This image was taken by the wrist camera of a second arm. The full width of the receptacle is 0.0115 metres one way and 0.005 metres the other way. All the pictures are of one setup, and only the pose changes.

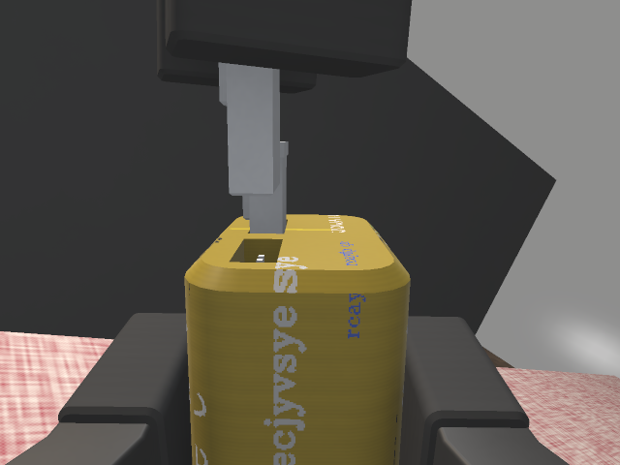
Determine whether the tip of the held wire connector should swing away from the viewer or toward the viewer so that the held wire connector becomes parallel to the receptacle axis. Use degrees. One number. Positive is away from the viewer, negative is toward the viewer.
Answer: 0
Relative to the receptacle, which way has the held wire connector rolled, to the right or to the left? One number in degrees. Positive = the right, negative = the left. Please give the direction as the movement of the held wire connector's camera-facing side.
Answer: 0
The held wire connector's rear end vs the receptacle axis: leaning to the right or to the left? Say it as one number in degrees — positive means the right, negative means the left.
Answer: 0
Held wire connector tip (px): (257, 190)
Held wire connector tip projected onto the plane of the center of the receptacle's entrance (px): (257, 249)
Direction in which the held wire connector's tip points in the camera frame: [-0.01, 0.98, 0.20]

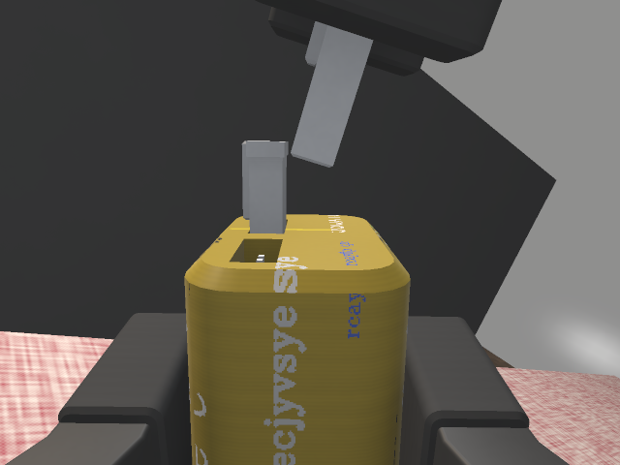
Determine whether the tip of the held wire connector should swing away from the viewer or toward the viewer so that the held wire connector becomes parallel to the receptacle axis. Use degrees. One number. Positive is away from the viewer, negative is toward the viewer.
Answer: -6
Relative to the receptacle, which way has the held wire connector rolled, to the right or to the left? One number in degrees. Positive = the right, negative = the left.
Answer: -1
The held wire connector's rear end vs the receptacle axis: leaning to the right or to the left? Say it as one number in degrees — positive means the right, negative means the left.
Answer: 16
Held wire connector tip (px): (312, 156)
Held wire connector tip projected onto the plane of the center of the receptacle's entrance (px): (310, 249)
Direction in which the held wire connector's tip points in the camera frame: [-0.29, 0.92, 0.27]

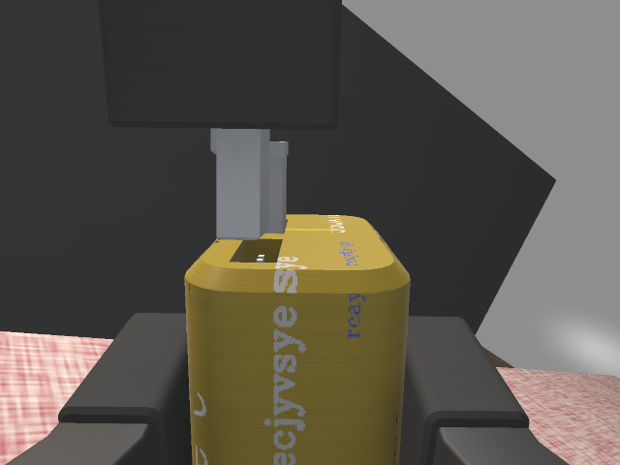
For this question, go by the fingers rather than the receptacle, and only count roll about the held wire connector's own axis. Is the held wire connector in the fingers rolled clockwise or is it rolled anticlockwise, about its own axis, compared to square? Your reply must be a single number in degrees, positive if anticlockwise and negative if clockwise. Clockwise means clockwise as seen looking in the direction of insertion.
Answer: 0
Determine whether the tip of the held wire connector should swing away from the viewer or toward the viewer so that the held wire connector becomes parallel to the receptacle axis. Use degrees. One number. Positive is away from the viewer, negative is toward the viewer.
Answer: 7
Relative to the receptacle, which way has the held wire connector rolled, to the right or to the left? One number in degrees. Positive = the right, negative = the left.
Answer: 0
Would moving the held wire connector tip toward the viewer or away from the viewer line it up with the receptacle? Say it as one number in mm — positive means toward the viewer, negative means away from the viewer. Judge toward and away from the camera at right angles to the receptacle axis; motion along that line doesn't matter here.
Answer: 0.2
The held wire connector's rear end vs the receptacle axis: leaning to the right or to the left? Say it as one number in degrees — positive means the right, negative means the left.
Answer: 1
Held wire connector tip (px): (245, 235)
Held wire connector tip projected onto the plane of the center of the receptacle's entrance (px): (245, 249)
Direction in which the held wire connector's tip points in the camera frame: [-0.02, 1.00, 0.08]

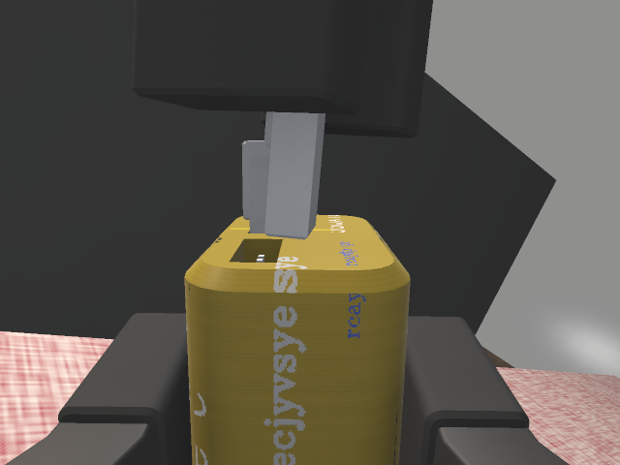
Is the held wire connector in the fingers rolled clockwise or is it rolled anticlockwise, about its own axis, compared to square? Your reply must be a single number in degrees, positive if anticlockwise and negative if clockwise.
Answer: 21
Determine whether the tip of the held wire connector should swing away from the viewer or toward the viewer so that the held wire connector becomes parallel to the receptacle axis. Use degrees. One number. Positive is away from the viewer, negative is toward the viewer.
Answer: 3
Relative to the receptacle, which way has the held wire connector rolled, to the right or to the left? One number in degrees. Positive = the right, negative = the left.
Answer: -5
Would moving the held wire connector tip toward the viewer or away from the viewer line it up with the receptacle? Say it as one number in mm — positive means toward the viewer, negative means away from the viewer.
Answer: -0.8
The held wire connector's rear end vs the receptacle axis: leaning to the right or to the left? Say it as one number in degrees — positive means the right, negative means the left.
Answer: 4
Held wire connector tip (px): (292, 231)
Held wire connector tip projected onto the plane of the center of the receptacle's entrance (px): (292, 250)
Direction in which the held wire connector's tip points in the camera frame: [-0.09, 0.99, 0.14]

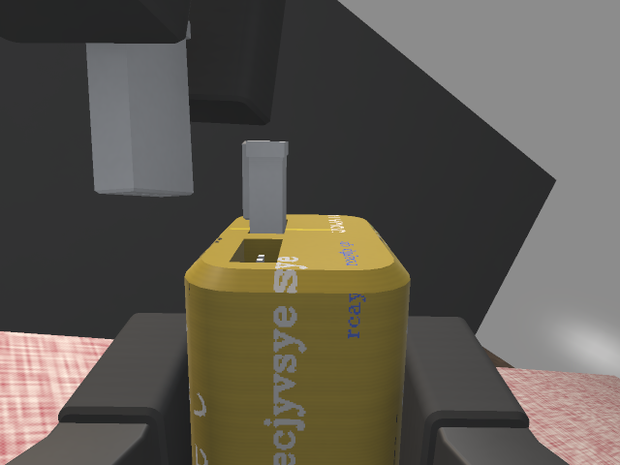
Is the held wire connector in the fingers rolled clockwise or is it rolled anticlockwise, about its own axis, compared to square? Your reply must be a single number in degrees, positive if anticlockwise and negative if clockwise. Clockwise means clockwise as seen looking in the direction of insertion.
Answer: -2
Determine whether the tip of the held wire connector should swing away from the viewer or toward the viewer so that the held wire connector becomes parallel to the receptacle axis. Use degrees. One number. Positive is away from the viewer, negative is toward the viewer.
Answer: 10
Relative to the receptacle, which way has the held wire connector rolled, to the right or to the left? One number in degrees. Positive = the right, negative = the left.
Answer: -16
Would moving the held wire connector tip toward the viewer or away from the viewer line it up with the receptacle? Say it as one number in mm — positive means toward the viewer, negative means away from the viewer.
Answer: -0.1
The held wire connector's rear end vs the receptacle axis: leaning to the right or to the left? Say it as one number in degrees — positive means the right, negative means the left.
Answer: -1
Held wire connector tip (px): (148, 194)
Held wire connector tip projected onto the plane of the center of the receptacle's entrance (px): (152, 253)
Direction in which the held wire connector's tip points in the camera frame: [0.04, 1.00, 0.03]

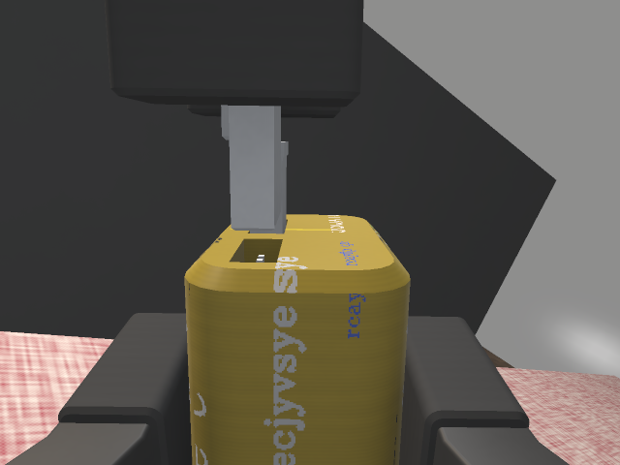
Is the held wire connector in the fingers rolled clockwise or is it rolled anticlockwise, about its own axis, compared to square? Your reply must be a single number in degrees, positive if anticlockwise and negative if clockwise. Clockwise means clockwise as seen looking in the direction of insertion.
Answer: 0
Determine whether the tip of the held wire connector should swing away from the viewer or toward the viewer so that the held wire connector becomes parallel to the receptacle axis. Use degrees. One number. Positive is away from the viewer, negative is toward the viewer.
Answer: 0
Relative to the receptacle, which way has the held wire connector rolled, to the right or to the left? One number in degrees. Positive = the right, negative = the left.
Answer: 0
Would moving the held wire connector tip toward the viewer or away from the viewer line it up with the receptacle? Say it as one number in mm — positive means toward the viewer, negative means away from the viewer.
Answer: 0.0
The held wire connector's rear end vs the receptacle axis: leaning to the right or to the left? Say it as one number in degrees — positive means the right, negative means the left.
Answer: 0
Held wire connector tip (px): (258, 221)
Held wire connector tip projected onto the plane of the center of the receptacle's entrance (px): (258, 249)
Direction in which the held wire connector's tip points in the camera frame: [-0.01, 0.98, 0.20]
